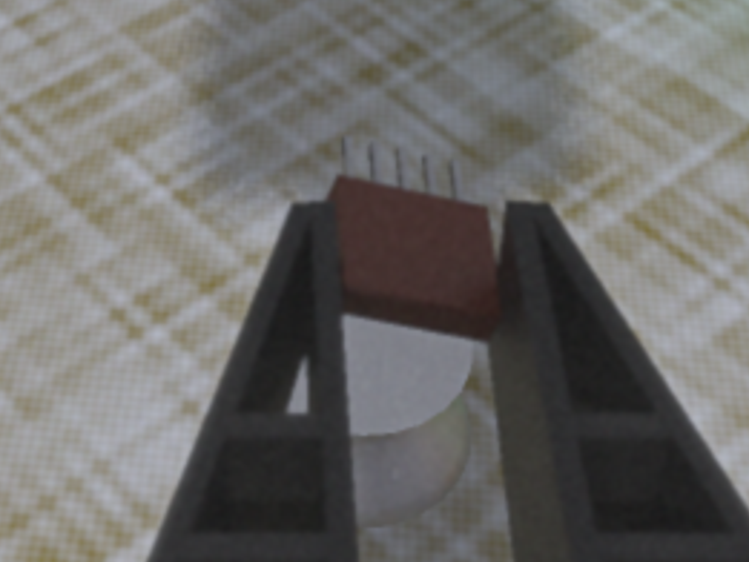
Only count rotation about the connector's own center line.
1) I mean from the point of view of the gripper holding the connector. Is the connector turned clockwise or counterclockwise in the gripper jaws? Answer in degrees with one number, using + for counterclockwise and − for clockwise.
-18

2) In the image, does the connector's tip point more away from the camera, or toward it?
Away
